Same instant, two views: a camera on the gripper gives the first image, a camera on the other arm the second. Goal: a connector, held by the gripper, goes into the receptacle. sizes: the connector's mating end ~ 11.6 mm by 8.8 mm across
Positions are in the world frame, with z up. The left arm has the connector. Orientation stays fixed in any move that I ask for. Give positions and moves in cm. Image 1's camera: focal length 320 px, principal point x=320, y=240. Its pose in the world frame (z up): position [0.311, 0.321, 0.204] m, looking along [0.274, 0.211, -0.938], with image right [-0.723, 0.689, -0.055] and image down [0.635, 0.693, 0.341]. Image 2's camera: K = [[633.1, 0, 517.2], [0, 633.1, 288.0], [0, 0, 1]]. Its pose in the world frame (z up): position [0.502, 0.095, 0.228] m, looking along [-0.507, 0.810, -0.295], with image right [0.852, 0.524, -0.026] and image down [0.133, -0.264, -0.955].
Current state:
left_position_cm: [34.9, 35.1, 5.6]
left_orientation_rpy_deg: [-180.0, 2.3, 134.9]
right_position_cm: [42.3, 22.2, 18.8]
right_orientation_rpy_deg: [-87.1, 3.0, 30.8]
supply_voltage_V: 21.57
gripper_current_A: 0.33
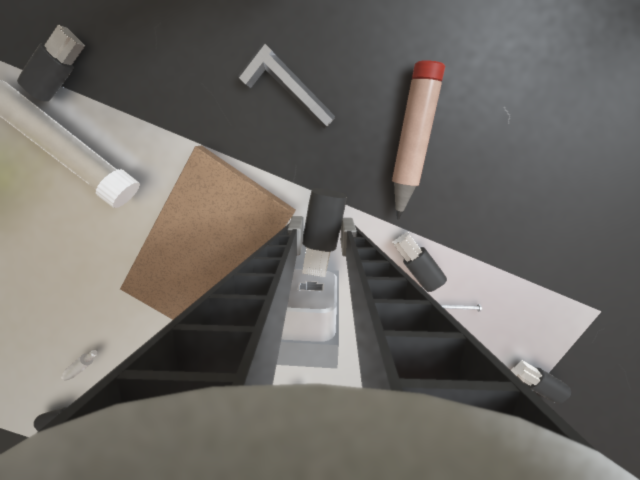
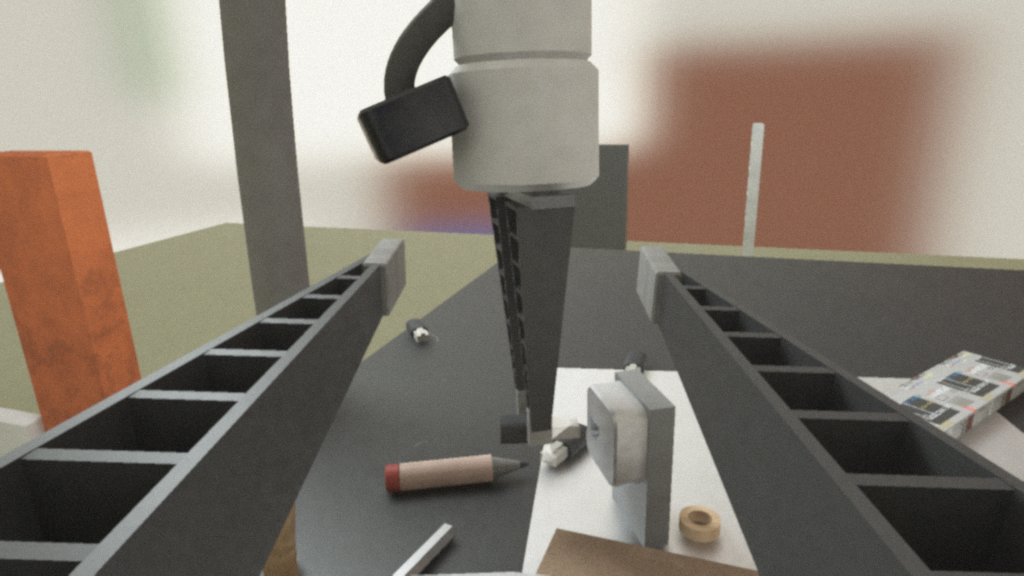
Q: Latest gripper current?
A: 0.33 A

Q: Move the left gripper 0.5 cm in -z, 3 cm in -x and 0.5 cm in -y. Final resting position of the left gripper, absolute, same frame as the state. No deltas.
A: [31.9, 34.6, 5.1]
